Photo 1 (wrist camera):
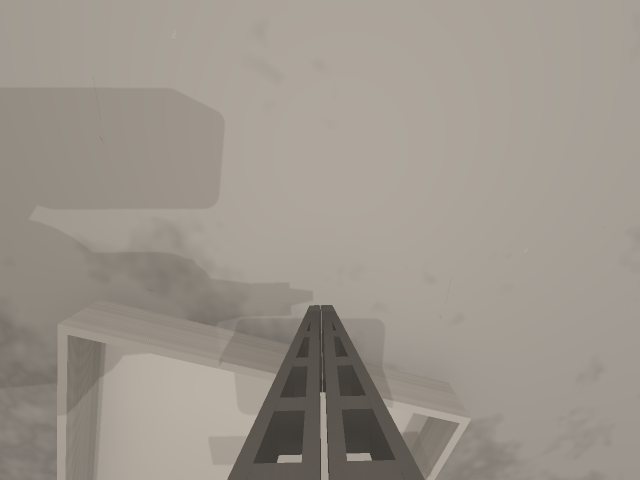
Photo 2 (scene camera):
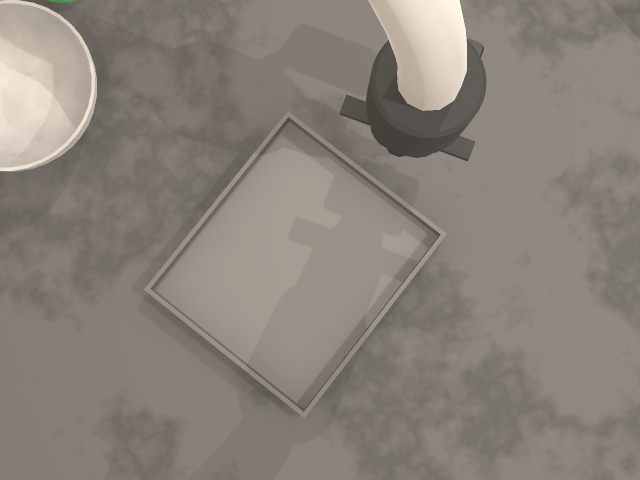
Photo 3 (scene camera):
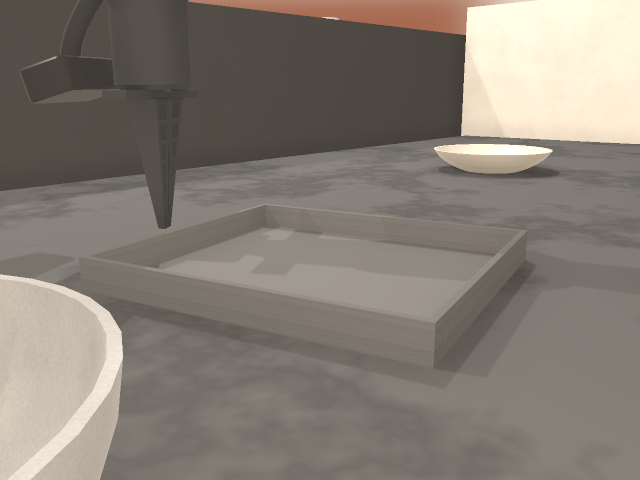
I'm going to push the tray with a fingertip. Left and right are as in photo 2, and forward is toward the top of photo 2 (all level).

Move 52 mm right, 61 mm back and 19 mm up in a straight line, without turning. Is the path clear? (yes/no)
yes
